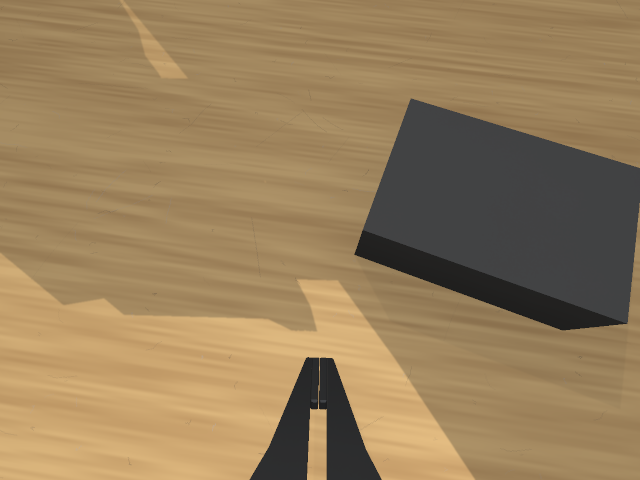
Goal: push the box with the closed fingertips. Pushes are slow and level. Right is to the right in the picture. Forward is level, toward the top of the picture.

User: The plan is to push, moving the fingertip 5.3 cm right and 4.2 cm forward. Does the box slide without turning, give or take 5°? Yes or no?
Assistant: Yes

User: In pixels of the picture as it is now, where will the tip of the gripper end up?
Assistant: (459, 242)

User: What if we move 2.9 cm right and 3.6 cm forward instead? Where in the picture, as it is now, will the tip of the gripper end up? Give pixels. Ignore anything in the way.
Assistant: (397, 257)

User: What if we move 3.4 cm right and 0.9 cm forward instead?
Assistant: (418, 334)

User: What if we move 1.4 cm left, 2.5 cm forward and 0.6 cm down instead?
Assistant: (283, 291)
